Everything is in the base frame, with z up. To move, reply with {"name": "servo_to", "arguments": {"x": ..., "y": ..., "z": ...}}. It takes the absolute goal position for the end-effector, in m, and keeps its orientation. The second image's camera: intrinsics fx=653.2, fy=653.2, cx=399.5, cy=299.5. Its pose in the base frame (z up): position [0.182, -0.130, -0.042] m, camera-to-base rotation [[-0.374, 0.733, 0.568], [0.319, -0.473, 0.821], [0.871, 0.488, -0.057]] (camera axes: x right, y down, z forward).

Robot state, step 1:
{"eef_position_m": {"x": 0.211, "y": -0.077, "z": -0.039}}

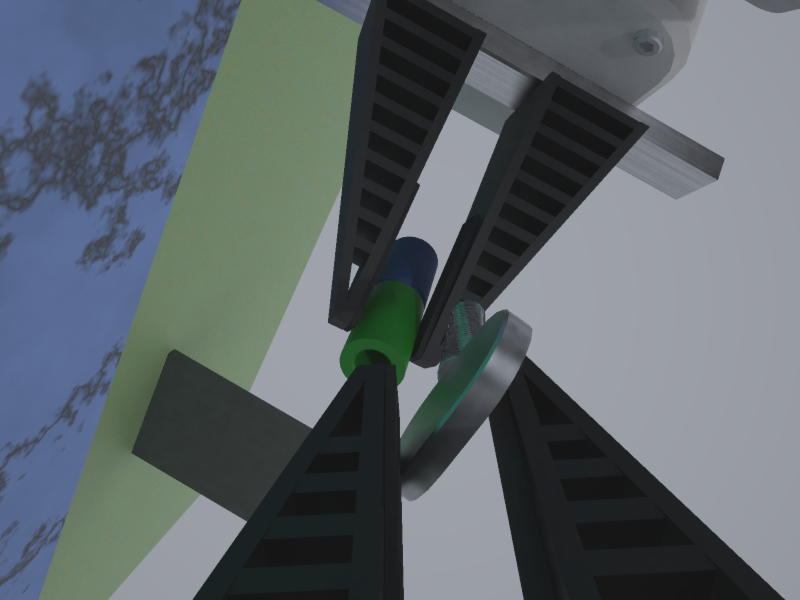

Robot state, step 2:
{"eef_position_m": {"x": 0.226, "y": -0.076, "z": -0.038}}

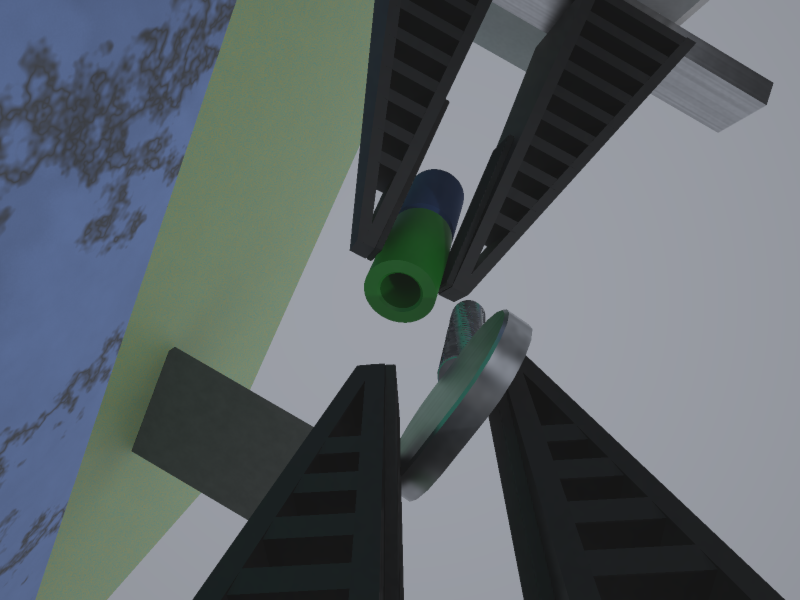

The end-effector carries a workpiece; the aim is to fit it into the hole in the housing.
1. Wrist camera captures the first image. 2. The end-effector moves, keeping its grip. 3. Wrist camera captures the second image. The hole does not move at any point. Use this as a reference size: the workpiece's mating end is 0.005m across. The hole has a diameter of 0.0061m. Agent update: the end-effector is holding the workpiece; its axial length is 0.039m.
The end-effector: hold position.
{"name": "servo_to", "arguments": {"x": 0.226, "y": -0.076, "z": -0.038}}

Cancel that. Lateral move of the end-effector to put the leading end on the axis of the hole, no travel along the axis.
{"name": "servo_to", "arguments": {"x": 0.228, "y": -0.077, "z": -0.048}}

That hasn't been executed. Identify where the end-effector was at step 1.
{"x": 0.211, "y": -0.077, "z": -0.039}
